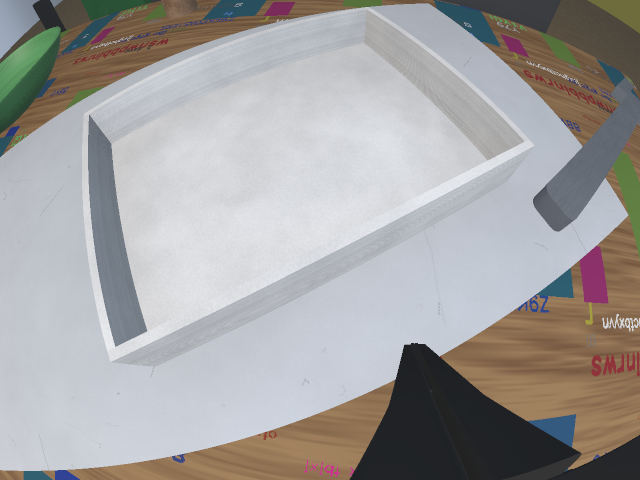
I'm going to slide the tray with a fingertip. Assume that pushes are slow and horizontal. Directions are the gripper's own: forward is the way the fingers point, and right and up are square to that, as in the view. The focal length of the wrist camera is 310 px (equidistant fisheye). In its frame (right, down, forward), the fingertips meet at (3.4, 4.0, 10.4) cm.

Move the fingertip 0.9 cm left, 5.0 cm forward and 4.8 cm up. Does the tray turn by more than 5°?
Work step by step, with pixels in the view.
The push goes from (412, 350) to (382, 186).
In the view, it goes mostly up.
The center of mass is at (282, 138).
The push's line passes right of the center of mass.
Pushing up, right of the center of mass, turns it counterclockwise.
Answer: Yes
